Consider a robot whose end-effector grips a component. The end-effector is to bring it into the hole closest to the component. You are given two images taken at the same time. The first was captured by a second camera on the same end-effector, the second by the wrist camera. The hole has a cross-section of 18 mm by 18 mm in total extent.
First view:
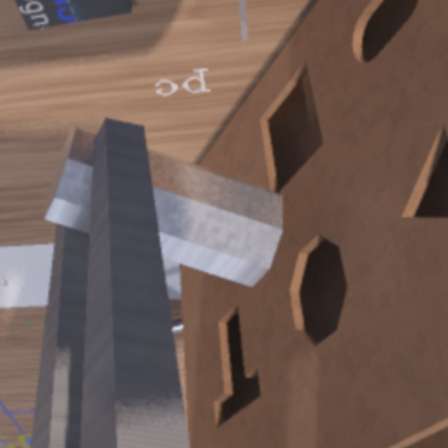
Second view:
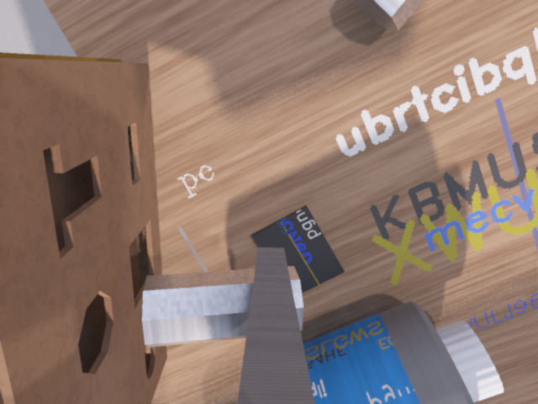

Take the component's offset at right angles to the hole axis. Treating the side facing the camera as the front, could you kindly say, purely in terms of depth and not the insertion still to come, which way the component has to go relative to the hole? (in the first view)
Toward the front
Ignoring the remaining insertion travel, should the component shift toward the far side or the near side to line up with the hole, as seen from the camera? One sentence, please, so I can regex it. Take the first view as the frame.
It should shift toward the near side.
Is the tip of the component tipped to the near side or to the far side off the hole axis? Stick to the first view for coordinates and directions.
Near side
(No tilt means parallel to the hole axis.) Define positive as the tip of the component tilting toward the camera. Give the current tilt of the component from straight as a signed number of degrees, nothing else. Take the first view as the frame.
6
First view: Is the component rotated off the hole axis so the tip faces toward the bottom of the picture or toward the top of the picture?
Down
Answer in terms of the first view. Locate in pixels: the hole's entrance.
(316, 289)
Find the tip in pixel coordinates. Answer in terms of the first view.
(261, 237)
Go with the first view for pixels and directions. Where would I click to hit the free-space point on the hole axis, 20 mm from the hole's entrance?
(212, 269)
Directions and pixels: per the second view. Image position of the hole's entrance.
(97, 332)
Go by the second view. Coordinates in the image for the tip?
(148, 311)
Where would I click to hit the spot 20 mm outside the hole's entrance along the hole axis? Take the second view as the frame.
(181, 334)
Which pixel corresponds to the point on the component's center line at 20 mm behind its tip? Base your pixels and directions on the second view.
(225, 305)
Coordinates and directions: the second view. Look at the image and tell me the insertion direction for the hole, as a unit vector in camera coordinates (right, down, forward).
[-1.00, -0.03, -0.01]
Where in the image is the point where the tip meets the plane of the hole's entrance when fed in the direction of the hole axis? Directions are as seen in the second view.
(111, 310)
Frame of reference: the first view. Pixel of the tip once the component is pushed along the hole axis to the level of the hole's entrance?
(308, 246)
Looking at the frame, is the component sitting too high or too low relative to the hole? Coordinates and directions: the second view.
Too high
